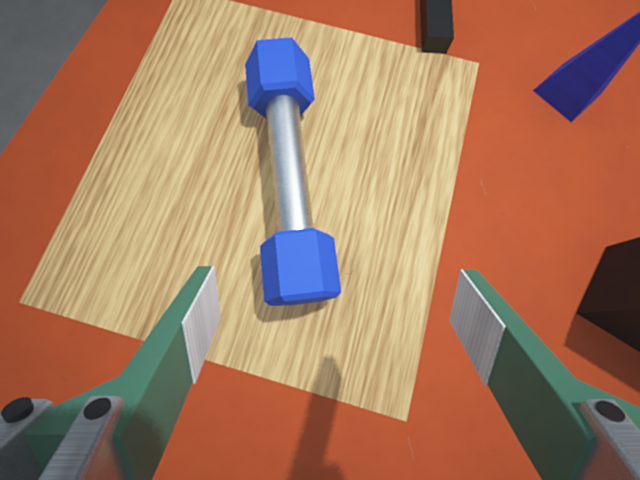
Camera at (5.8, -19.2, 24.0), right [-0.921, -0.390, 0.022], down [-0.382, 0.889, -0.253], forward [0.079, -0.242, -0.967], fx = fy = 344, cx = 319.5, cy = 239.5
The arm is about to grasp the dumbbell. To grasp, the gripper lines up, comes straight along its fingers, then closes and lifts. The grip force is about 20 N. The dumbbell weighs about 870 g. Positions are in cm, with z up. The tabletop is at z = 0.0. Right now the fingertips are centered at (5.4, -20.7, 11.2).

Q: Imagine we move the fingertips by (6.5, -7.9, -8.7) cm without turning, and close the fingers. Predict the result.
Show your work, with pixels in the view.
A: Open fingertips: (220, 161) and (348, 163)
Their height above the table: 2.6 cm
Way in: clear.
The fingers overlap it by 1.8 cm from their tips.
Width at the pads: 2.4 cm
Once gripped, the pads press on it about 10° from head-on.
Weight: about 870 g
Center of mass: (289, 168)
The pads can hold that.
Answer: It's held firmly, and lifts cleanly.

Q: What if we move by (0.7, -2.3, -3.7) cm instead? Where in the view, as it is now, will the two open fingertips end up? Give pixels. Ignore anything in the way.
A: (246, 252) and (424, 254)

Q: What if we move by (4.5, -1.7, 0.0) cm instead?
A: (133, 207) and (357, 210)

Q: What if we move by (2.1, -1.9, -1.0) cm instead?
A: (199, 232) and (410, 235)

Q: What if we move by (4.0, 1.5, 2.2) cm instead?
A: (59, 278) and (346, 282)

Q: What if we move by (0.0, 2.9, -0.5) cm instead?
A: (185, 368) and (425, 370)

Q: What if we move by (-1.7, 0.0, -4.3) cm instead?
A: (273, 316) and (452, 318)

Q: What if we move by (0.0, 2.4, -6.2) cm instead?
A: (228, 347) and (394, 348)
